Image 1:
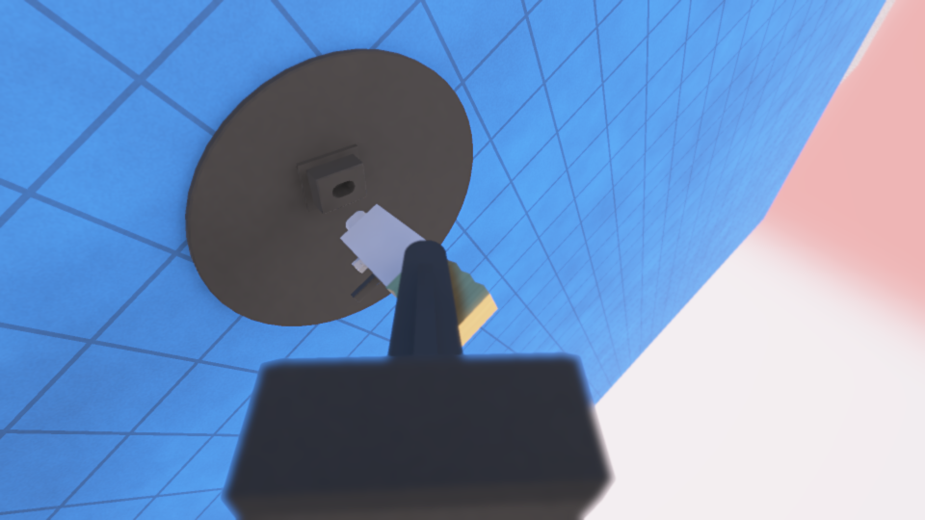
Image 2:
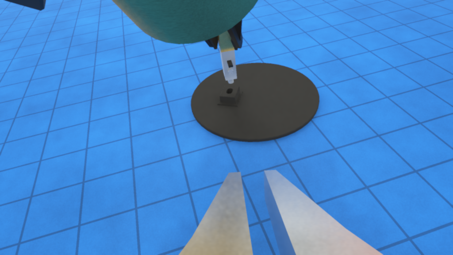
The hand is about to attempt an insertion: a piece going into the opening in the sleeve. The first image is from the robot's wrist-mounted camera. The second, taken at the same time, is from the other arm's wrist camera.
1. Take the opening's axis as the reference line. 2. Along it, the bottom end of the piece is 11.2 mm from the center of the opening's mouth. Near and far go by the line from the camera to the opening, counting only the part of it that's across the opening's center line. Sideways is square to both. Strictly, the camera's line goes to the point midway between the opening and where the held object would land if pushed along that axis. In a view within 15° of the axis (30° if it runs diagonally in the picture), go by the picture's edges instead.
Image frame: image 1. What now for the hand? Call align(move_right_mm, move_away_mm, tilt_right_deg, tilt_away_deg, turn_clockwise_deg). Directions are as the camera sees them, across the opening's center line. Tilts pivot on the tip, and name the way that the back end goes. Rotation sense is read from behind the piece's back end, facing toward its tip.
align(3.9, -1.0, -3, 1, 24)
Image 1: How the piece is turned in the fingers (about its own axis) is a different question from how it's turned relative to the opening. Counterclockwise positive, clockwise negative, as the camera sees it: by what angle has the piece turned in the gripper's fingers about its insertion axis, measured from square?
24°
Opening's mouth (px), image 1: (343, 189)
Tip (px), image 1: (355, 219)
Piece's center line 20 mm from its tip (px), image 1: (396, 256)
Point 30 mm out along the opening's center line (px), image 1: (400, 245)
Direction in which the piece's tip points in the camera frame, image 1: [-0.67, -0.53, 0.52]
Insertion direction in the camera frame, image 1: [-0.64, -0.57, 0.51]
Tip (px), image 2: (230, 81)
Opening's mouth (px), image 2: (229, 91)
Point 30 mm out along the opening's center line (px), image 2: (226, 57)
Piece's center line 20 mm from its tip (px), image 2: (227, 57)
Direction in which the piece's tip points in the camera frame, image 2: [0.13, 0.77, 0.63]
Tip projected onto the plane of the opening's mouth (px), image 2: (231, 93)
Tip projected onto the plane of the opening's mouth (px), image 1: (336, 200)
